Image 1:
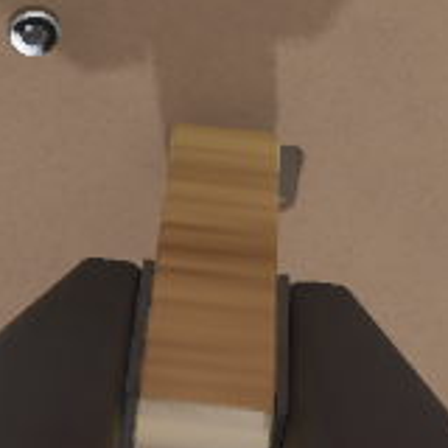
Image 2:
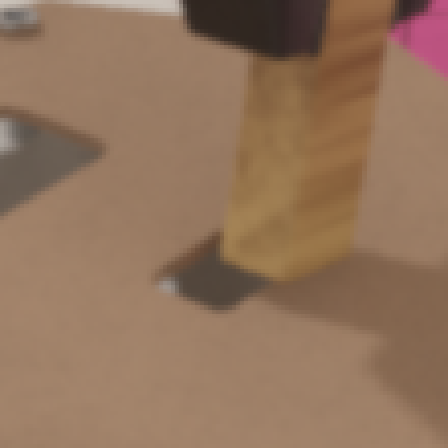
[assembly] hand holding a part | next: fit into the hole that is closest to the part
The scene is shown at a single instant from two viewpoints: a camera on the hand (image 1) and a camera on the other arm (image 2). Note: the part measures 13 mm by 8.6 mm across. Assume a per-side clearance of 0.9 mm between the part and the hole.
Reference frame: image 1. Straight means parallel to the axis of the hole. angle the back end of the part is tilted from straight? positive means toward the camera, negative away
+4°
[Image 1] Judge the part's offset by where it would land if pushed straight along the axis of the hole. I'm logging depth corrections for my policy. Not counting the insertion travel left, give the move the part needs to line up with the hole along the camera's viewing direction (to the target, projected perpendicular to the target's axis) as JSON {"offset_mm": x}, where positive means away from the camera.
{"offset_mm": 6}
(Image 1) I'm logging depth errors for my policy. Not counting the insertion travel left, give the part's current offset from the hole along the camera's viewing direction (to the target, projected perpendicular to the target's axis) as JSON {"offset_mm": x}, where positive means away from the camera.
{"offset_mm": -6}
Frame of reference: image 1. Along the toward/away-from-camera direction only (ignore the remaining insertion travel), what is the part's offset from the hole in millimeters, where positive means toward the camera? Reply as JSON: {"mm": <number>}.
{"mm": 6}
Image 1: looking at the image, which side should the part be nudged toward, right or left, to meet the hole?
right
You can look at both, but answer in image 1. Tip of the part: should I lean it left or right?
Left.
